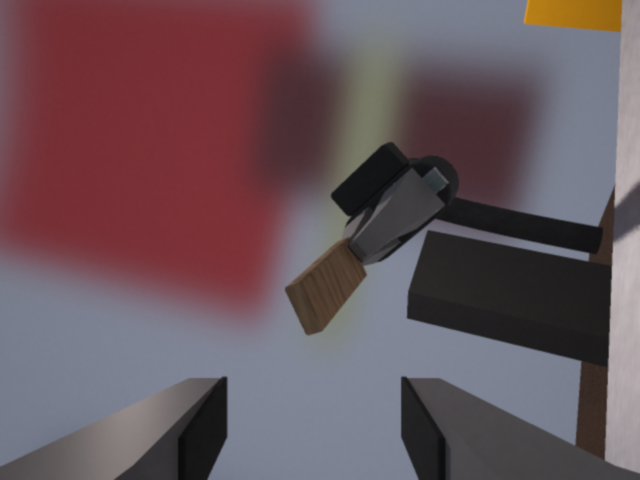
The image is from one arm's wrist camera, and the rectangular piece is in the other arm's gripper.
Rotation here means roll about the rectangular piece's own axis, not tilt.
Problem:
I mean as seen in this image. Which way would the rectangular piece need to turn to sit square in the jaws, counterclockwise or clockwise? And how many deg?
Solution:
18° counterclockwise
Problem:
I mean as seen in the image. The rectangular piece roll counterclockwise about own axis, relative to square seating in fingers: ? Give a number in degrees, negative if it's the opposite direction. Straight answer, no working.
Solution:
-18
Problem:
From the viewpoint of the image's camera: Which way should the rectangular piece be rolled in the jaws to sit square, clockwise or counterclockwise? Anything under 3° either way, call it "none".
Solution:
Counterclockwise
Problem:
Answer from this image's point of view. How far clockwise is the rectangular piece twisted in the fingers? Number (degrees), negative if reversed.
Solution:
+18
